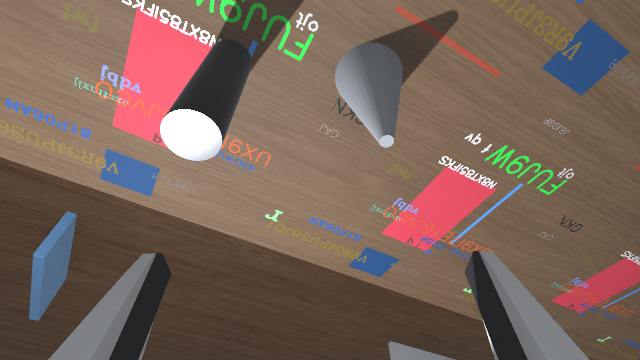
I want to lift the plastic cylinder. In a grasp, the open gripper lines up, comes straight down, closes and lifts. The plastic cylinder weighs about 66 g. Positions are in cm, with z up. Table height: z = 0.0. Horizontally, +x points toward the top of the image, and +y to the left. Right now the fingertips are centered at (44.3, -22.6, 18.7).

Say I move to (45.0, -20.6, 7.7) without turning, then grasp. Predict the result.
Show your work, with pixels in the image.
Open fingertips: (194, 85) and (363, 84)
Their height above the table: 7.7 cm
Way in: a finger hits the plastic cylinder at (178, 109).
Answer: A finger hits the plastic cylinder on the way in.
